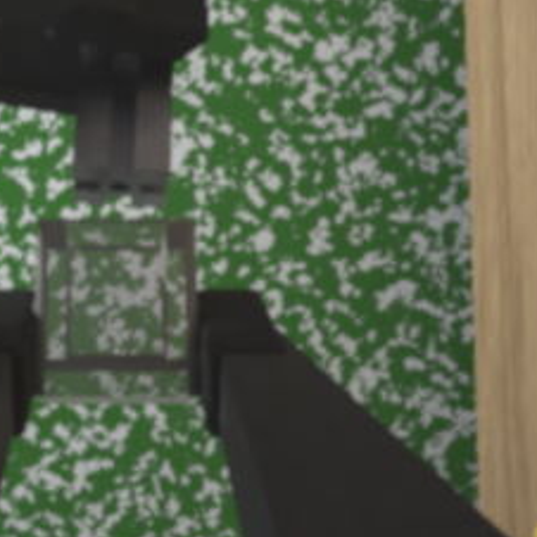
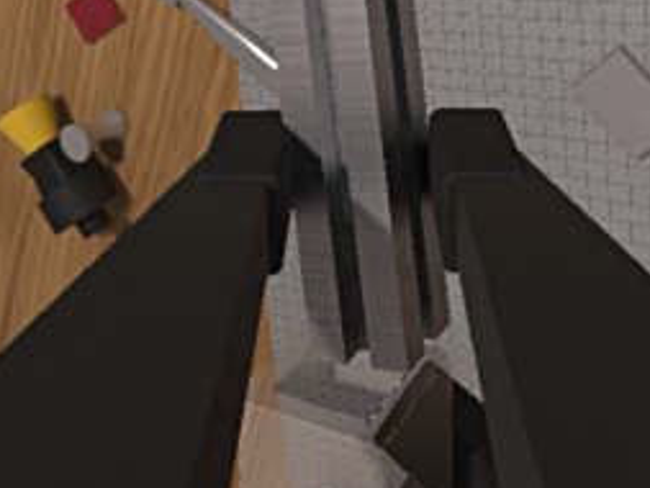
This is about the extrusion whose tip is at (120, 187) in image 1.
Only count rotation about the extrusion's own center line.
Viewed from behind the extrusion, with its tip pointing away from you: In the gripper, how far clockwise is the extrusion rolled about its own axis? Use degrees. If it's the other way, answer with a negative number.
+28
